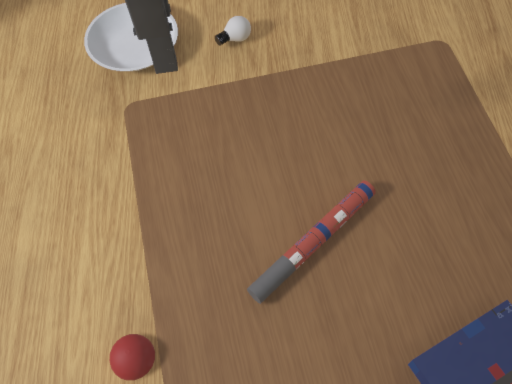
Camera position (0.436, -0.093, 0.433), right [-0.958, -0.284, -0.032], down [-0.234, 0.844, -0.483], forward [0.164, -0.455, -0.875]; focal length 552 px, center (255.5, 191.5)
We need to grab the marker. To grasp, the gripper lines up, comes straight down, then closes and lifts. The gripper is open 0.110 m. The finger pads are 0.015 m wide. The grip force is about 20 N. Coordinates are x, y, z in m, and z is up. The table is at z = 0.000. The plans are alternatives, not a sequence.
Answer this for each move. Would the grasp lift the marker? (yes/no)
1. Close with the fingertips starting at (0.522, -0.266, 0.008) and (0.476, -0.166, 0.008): no
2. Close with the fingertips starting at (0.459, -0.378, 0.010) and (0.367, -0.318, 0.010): no
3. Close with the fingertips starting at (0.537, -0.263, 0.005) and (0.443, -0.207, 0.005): yes
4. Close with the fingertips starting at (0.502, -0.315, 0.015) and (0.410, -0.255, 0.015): no
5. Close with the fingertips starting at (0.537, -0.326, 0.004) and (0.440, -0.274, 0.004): yes
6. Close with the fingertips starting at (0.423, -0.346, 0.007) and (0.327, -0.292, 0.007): no
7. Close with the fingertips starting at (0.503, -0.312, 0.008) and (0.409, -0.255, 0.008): yes
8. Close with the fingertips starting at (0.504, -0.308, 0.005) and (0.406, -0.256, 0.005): yes
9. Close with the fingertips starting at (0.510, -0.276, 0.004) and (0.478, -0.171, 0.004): no
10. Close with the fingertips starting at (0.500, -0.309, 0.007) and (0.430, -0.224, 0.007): yes
